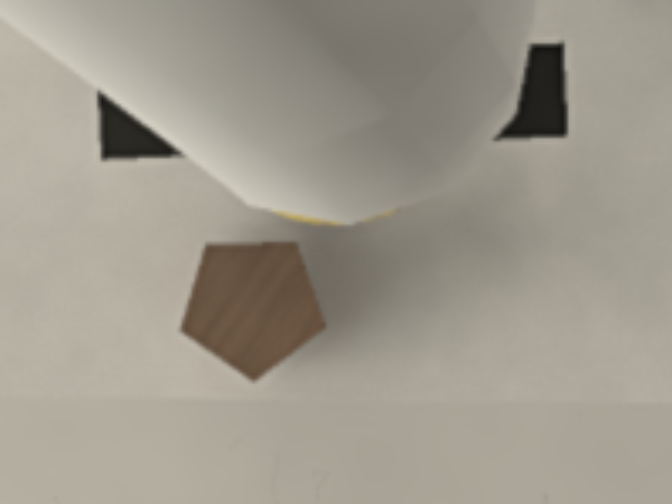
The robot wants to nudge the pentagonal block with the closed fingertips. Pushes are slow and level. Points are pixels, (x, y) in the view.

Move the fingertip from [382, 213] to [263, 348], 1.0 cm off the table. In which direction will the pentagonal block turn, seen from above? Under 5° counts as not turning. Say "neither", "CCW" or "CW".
CW
